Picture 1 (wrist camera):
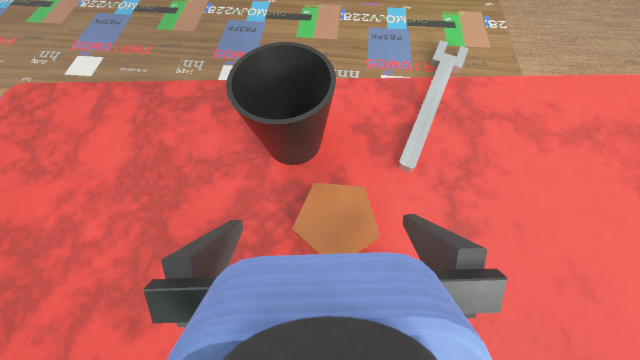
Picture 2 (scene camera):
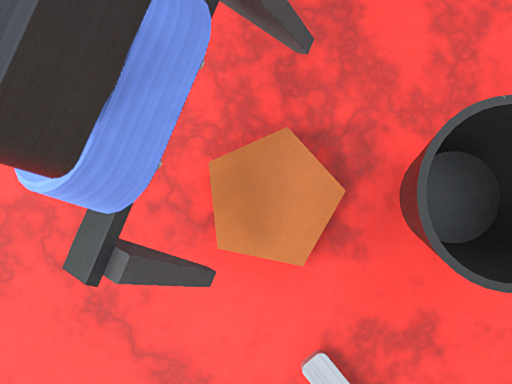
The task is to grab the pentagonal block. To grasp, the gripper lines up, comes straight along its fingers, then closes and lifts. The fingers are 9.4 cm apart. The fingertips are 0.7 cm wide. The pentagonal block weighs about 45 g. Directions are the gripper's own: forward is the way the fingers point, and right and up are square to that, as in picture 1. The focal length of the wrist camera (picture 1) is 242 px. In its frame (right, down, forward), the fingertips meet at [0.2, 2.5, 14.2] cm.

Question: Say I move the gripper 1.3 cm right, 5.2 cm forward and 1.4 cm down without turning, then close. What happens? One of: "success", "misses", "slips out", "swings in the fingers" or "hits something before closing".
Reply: success

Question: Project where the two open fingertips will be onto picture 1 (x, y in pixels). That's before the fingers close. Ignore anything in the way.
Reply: [279, 211] and [395, 207]

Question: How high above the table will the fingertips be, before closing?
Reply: 0.7 cm

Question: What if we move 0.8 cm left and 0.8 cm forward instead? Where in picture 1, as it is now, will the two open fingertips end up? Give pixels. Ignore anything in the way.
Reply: [233, 219] and [384, 214]

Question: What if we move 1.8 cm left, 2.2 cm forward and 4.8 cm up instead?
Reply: [214, 140] and [366, 134]
